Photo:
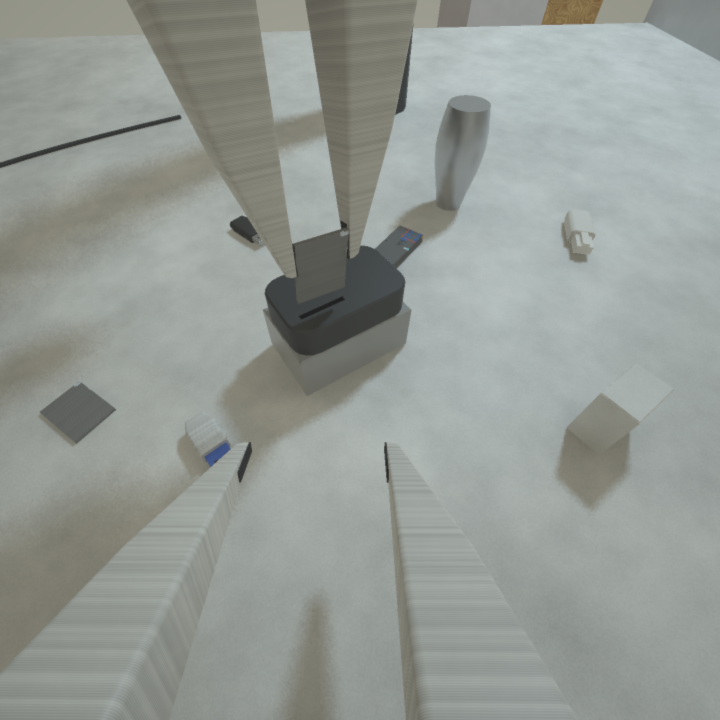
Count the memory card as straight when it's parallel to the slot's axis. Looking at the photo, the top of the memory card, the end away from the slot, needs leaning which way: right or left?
left
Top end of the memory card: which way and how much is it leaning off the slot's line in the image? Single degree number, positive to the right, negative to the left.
4°
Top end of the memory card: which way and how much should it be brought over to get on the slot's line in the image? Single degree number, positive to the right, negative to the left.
-4°
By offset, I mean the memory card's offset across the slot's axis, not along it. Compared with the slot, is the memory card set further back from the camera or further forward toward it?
Further forward
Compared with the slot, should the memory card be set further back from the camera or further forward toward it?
Further back
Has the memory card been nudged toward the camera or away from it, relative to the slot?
Toward it
